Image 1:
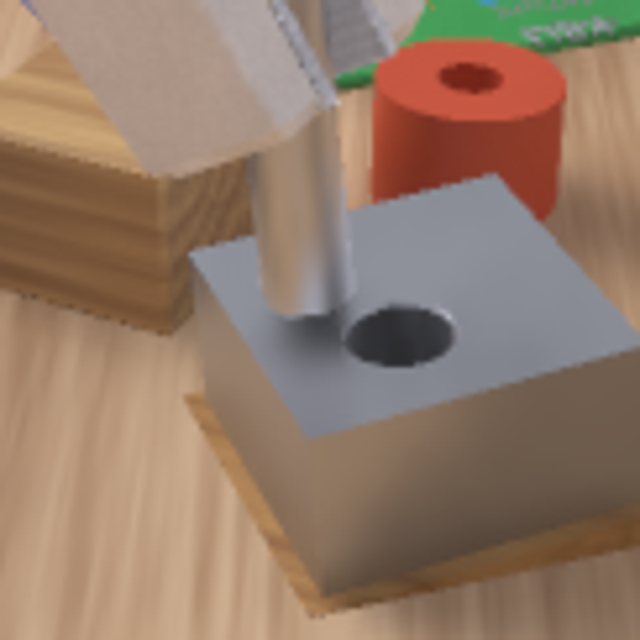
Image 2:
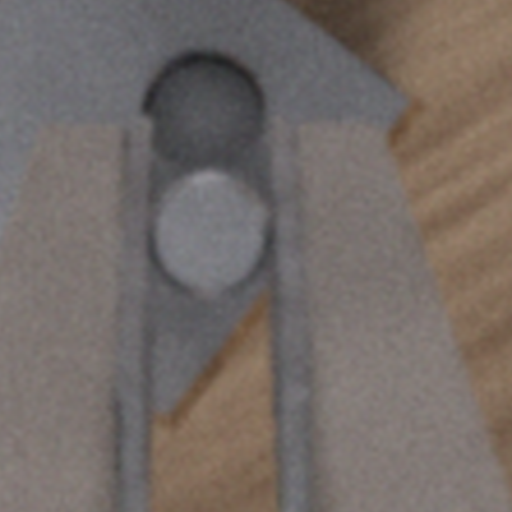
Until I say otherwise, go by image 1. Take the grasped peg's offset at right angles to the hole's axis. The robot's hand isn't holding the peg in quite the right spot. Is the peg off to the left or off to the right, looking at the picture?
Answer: It's off to the left.
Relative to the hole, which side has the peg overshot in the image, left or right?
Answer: Left
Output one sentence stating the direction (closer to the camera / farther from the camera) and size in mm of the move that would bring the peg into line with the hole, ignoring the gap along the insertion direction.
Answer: Move it 4.2 mm closer to the camera.
